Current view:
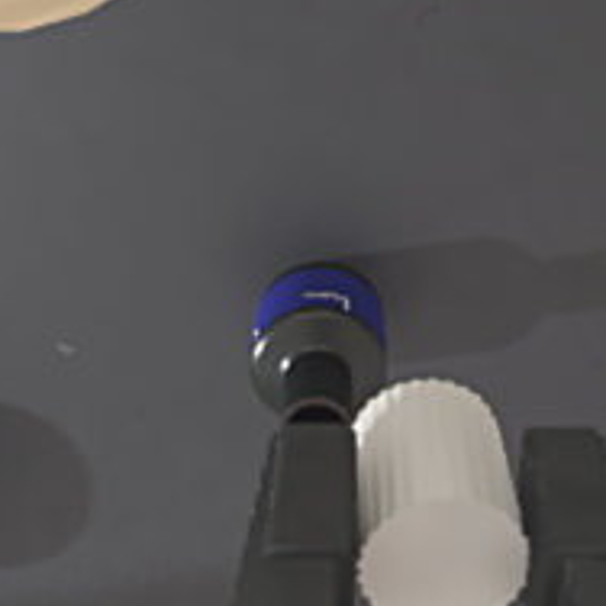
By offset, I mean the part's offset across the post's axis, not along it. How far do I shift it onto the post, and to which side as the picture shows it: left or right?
18.7 mm to the left
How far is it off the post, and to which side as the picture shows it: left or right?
18.7 mm to the right
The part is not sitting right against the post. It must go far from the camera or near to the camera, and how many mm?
Far from the camera, by 35.8 mm.
